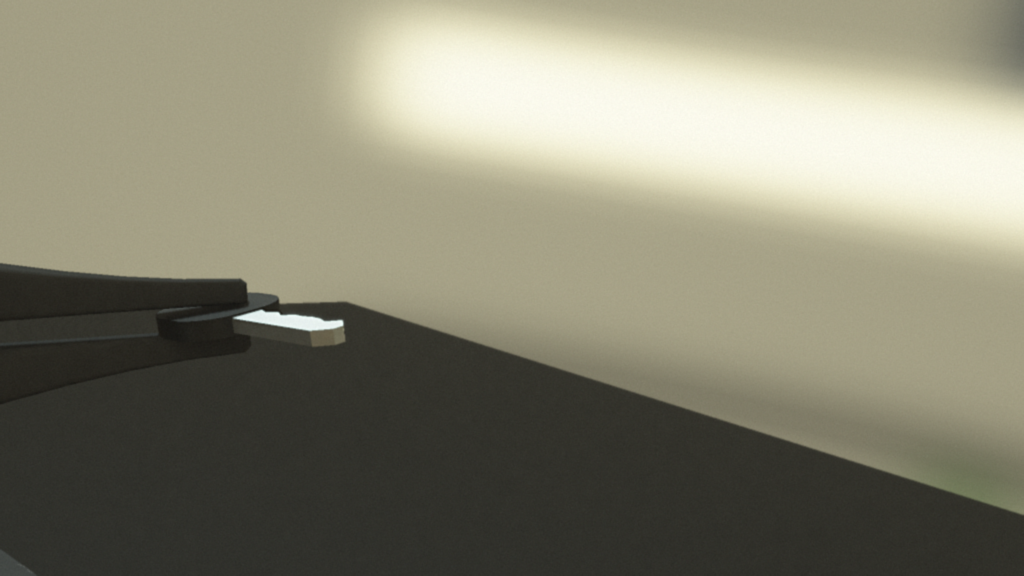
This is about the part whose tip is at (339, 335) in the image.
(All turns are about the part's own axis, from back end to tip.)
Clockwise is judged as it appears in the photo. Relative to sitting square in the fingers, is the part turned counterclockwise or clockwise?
counterclockwise
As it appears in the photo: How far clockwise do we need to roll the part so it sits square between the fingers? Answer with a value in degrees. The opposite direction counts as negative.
6
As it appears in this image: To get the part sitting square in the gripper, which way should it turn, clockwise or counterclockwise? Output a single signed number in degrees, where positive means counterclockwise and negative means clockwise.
-6
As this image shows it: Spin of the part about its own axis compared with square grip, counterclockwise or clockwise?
counterclockwise
